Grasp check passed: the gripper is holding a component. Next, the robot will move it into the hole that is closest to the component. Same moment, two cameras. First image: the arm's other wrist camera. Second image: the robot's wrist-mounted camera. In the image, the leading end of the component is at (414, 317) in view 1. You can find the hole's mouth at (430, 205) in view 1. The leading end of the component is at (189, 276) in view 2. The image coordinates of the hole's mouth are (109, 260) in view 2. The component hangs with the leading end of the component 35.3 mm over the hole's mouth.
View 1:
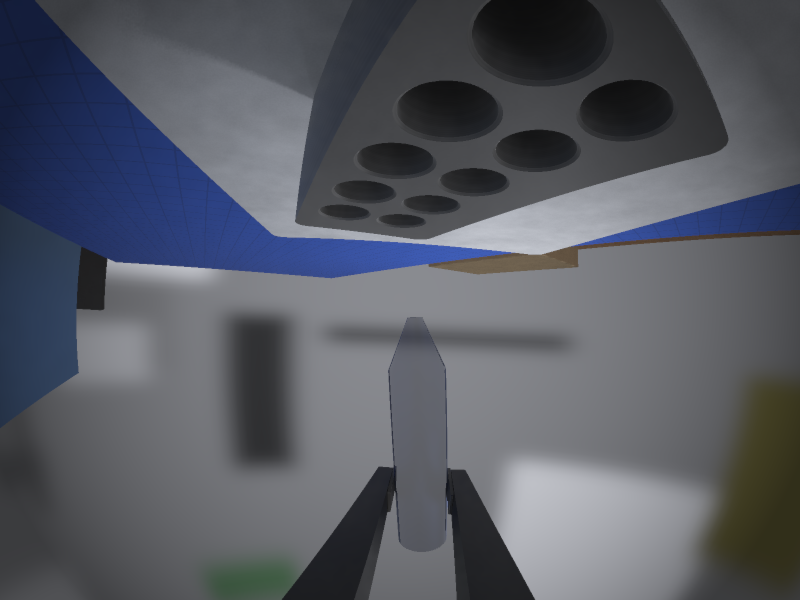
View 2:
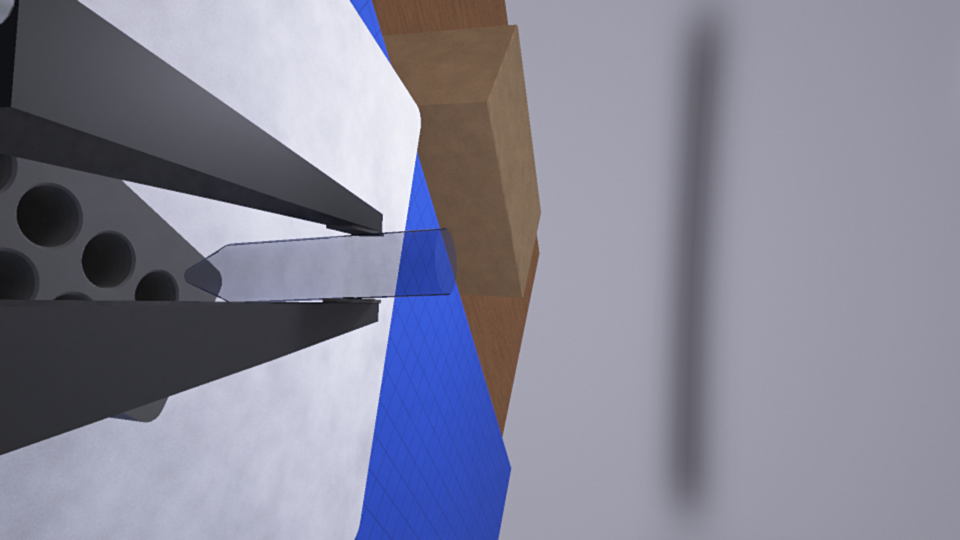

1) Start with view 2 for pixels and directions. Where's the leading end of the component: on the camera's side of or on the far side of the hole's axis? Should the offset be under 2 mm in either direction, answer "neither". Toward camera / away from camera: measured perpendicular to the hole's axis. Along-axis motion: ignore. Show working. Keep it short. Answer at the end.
View 2: leading end at (189, 276), hole at (109, 260)
View 1: leading end at (414, 317), hole at (430, 205)
Let g be the gap along the axis, d the offset away from view 2's camera, and s the offset downward in view 2
s ≈ 3.6 mm
In view 2 it looks 19.4 mm out along the axis: 0.66 g + 0.75 d - 0.01 s = 19.4
In view 1 it looks 31.8 mm out along the axis: 0.95 g + 0.32 d + 0.01 s = 31.8
Solving: g = 35.1 mm, d = -5.0 mm
Answer: camera's side
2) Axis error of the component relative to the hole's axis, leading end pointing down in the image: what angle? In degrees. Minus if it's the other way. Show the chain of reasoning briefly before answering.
Leading end at (189, 276)
50 mm back along its center line: (345, 267)
If it were straight, that would be at (345, 283)
The difference has a component of 16.2 px up in the image
At about 3.78 px/mm, that's 16.2 / 3.78 = 4.3 mm
Its back end leans asin(4.3 / 50) = 5° that way, so its leading end points down in the image
Answer: 5
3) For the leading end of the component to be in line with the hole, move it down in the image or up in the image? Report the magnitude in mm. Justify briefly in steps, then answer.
Leading end at (189, 276), hole at (109, 260)
Gap along the axis ≈ 35.3 mm
Pushed straight in, it lands at (94, 271)
Its miss has a component of 11.6 px down in the image
Scale that way ≈ 3.23 px/mm
Offset = 11.6 / 3.23 = 3.6 mm
Answer: 3.6 mm up
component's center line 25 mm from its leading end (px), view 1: (418, 400)
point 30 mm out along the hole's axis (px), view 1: (428, 299)
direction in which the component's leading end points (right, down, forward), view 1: [-0.05, -1.00, 0.03]
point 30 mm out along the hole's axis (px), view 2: (188, 263)
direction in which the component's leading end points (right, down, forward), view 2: [-0.96, 0.05, 0.26]
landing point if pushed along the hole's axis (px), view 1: (418, 200)
